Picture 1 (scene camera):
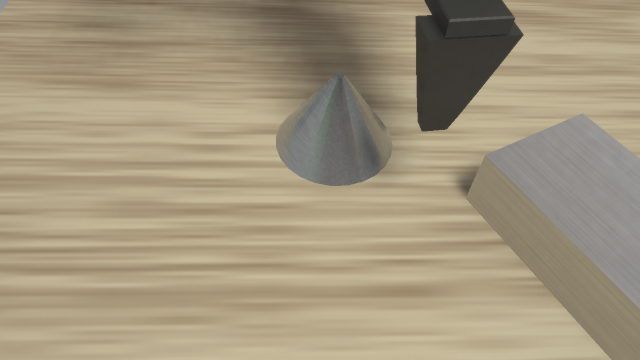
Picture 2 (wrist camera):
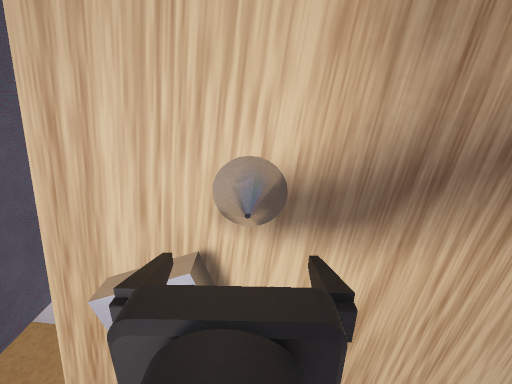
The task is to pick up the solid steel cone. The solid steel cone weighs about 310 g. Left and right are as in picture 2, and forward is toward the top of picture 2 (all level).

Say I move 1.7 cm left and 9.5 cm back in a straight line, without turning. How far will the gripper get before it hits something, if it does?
All the way
